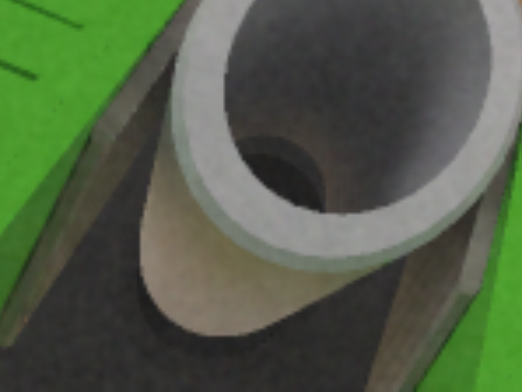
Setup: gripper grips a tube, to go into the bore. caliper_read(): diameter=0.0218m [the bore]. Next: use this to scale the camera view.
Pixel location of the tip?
[249, 216]

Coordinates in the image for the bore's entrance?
[236, 249]

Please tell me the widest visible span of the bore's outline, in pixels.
223

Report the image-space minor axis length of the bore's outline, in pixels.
172

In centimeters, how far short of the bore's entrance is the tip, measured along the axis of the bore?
Unclear from nearly end-on: probably 2.90 to 4.70 cm. A look from the side would settle it.

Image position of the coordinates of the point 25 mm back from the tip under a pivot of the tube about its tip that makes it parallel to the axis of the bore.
[276, 182]

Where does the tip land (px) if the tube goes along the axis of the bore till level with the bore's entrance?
[227, 245]

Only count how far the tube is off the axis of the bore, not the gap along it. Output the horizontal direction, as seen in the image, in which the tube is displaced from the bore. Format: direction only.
left

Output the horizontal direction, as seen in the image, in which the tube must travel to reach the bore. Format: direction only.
right

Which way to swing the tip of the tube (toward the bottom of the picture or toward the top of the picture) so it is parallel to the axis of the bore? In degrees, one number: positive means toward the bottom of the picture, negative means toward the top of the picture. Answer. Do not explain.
-1

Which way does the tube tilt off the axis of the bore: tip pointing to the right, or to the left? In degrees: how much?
0°
